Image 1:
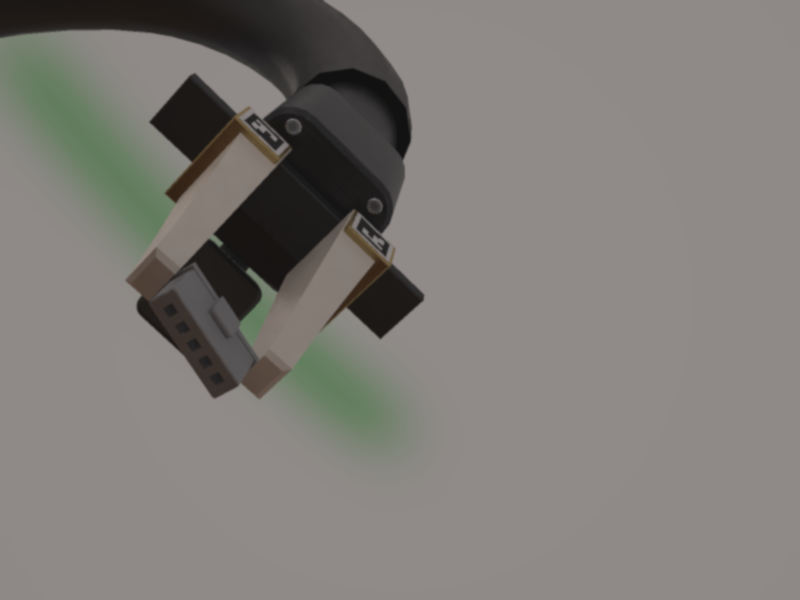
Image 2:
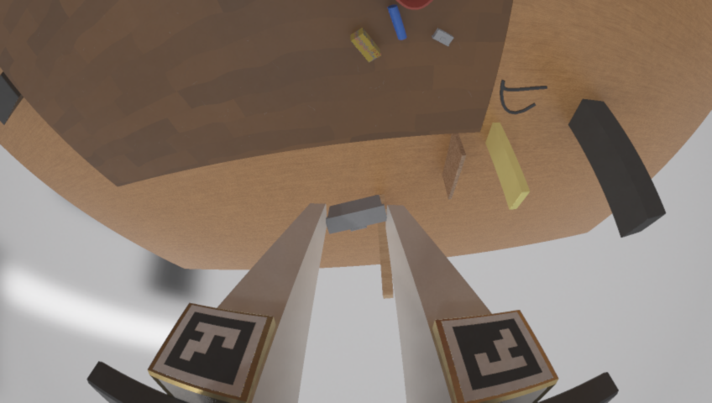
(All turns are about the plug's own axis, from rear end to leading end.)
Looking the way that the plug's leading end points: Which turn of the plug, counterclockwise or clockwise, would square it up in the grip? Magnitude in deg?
Clockwise, 15°
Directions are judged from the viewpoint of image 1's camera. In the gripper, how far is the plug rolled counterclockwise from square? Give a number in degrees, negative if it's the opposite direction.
-15
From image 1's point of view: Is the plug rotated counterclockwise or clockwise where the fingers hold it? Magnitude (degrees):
Clockwise, 15°
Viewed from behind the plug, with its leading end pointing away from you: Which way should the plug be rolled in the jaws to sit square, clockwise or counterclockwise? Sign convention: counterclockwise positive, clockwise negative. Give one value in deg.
-15
